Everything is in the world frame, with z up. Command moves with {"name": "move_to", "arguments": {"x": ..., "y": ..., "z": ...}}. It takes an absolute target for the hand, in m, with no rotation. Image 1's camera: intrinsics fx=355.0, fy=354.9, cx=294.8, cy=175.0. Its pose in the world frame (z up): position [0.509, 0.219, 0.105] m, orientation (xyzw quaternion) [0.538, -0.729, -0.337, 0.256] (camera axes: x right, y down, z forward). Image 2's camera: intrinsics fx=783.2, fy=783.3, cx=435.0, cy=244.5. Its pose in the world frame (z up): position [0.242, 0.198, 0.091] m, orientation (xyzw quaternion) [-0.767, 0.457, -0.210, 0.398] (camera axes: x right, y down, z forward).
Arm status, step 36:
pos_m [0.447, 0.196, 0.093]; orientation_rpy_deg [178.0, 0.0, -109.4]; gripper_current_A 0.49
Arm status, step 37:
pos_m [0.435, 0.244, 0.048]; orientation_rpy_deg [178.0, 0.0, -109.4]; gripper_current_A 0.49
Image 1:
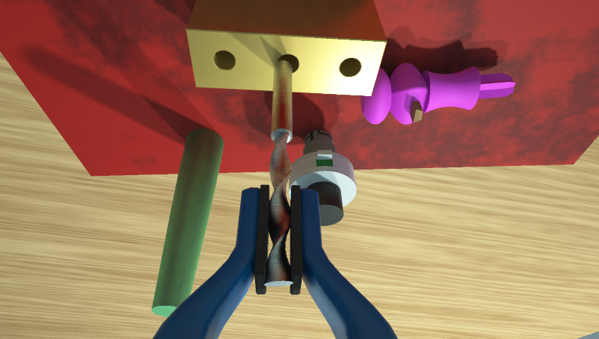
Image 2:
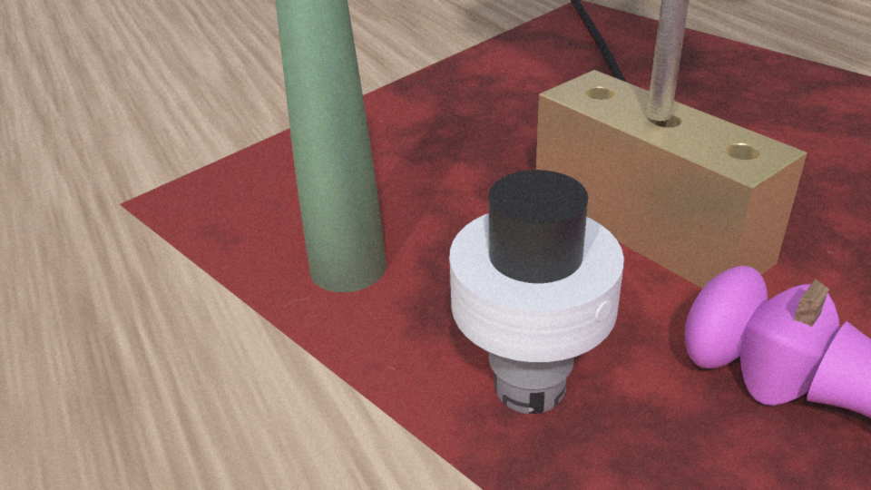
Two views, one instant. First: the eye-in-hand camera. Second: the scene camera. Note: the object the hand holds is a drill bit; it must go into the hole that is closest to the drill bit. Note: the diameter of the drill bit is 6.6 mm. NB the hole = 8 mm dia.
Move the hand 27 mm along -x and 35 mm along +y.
{"name": "move_to", "arguments": {"x": 0.408, "y": 0.279, "z": 0.048}}

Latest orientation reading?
[178.0, 0.0, -109.4]
